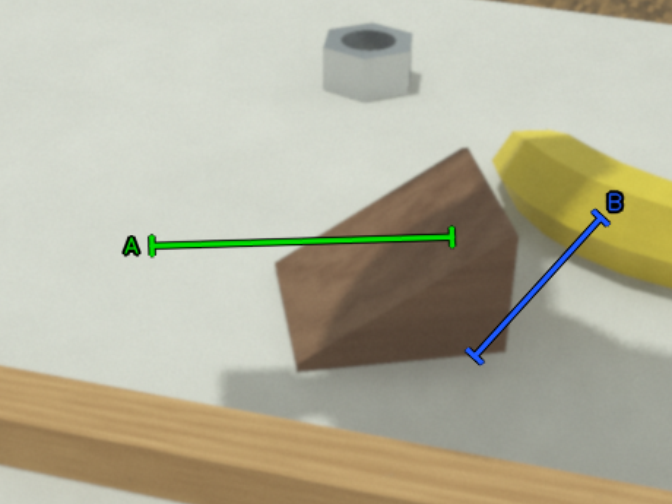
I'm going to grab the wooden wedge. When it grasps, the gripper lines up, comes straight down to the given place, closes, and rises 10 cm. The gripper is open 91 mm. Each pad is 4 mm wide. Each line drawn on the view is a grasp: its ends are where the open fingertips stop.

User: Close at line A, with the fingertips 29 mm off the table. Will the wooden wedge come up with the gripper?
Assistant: No
